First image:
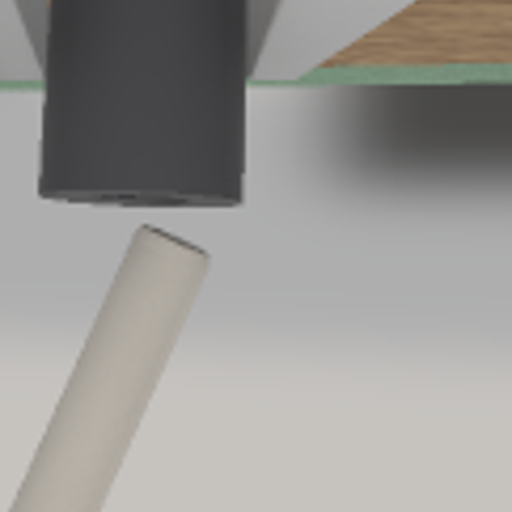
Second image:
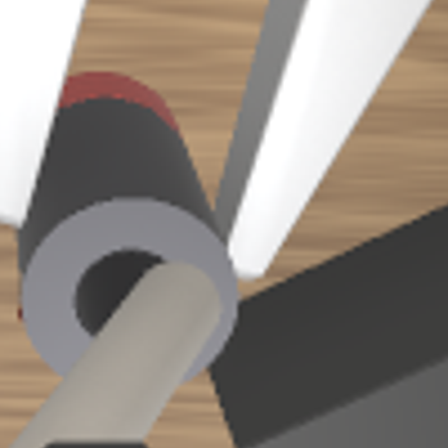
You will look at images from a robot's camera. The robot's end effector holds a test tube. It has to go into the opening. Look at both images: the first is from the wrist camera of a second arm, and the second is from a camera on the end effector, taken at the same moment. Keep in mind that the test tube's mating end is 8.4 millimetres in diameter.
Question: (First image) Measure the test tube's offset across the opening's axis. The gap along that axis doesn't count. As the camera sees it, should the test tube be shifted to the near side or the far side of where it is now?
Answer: the far side
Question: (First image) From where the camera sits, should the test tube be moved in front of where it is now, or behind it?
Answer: behind
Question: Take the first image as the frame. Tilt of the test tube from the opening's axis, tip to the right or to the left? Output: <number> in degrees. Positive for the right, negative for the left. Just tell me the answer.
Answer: 22
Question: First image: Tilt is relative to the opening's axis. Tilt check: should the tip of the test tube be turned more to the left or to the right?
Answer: left
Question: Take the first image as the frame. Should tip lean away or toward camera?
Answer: away
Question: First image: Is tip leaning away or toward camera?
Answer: toward
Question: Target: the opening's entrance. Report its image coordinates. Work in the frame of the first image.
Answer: (140, 200)
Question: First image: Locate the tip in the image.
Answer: (176, 239)
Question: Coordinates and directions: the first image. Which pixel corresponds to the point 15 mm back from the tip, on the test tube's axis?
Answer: (115, 375)
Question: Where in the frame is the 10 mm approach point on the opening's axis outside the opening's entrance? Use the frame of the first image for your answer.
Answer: (136, 296)
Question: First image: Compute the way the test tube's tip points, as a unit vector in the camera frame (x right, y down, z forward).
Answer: [0.41, -0.91, 0.05]
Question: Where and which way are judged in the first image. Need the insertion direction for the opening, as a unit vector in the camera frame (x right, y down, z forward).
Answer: [0.04, -0.98, 0.19]
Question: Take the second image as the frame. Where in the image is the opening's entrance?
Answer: (129, 300)
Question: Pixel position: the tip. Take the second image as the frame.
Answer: (181, 298)
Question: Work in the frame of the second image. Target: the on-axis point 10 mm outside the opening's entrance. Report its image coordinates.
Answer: (139, 344)
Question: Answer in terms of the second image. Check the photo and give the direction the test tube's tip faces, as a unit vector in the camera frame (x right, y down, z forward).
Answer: [0.42, -0.32, 0.85]
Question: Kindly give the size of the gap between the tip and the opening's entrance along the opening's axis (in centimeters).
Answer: 0.41
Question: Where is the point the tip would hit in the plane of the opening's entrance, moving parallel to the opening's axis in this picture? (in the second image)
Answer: (176, 281)
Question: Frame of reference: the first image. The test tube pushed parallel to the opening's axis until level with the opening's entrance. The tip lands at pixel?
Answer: (177, 199)
